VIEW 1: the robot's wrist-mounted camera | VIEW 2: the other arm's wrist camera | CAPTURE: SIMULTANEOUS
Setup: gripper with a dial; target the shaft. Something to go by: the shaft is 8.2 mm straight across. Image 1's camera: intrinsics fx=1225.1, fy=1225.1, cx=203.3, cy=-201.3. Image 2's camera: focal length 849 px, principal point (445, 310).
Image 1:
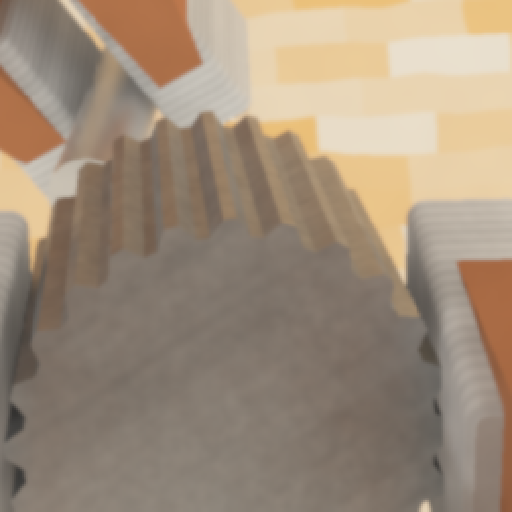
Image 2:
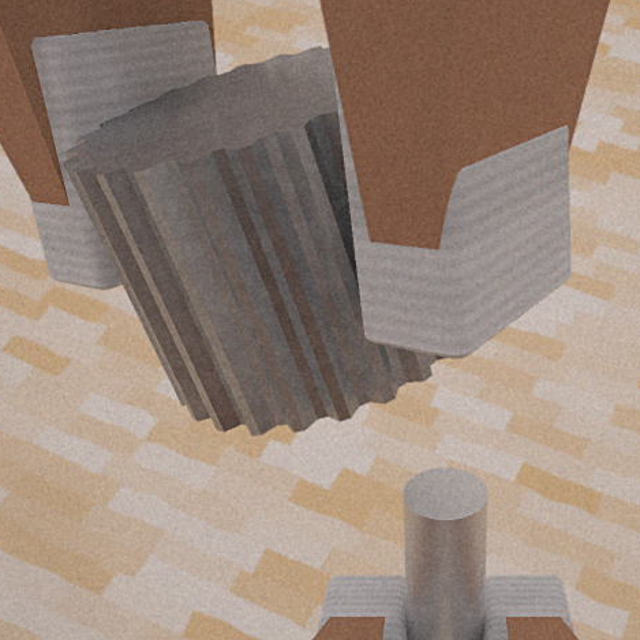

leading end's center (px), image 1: (207, 284)
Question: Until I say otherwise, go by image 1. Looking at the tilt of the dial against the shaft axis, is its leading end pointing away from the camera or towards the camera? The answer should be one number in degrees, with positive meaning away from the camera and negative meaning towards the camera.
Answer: 13
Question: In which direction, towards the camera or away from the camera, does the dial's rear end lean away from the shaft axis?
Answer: towards
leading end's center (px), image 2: (328, 334)
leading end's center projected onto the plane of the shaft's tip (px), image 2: (336, 454)
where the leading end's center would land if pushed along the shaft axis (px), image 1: (221, 195)
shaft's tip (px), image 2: (445, 492)
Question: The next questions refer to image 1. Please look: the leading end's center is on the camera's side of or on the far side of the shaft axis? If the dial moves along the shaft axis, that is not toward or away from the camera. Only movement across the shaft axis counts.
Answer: camera's side
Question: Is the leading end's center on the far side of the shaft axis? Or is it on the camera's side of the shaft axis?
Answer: camera's side
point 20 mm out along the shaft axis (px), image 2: (445, 307)
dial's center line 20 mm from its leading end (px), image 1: (227, 410)
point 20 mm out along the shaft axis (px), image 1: (44, 329)
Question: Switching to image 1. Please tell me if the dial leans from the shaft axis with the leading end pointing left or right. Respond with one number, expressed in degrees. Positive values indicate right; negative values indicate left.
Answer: -6
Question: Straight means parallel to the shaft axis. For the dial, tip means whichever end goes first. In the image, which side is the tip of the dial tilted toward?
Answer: Left
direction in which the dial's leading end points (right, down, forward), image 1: [-0.06, -0.04, 1.00]
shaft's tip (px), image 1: (89, 196)
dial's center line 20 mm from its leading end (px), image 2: (257, 141)
